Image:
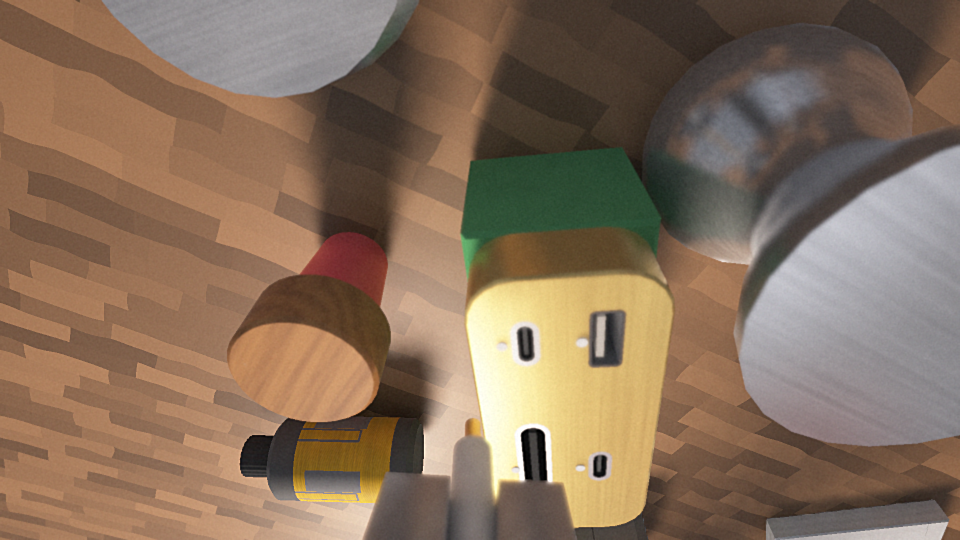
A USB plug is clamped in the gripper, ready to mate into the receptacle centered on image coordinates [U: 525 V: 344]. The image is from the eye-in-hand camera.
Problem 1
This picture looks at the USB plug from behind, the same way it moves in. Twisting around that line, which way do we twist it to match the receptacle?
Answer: Counterclockwise.

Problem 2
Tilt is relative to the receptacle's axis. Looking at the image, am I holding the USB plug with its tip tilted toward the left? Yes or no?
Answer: Yes

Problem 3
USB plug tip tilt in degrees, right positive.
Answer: -3

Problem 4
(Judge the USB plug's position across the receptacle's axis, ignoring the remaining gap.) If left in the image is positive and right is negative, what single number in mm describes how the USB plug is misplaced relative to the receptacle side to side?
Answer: +9 mm

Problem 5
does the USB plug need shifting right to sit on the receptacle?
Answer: yes

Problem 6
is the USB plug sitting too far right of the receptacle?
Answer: no

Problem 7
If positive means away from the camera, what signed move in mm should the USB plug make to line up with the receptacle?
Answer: -7 mm

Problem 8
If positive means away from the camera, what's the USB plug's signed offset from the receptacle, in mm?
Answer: +7 mm

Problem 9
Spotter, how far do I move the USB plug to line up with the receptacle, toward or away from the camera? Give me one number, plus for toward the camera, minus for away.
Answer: +7 mm

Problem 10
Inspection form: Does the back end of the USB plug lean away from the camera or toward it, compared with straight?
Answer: The back end leans 13° toward the camera.
